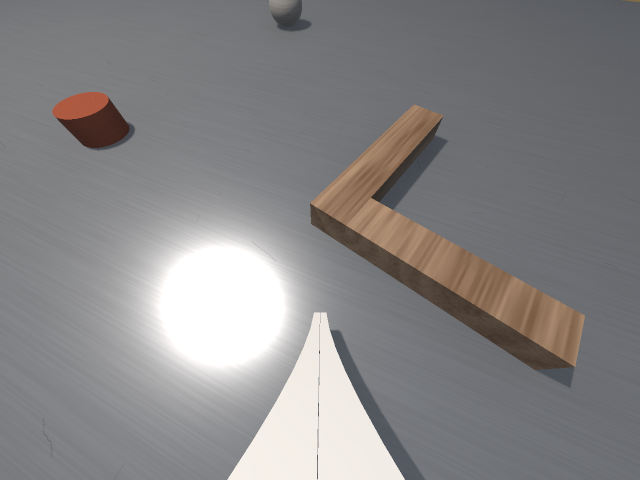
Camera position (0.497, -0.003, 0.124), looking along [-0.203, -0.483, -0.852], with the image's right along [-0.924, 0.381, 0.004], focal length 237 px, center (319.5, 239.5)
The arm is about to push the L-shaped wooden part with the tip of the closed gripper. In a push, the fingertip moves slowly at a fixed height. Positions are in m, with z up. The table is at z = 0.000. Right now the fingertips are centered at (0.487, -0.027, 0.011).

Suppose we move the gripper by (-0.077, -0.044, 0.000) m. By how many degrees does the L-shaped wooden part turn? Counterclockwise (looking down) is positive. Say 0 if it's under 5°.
0

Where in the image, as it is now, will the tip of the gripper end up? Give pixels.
(408, 204)

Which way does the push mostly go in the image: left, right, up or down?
up

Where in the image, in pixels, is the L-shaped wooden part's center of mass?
(406, 206)

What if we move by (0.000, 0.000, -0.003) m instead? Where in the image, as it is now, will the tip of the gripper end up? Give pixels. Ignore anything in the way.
(320, 322)
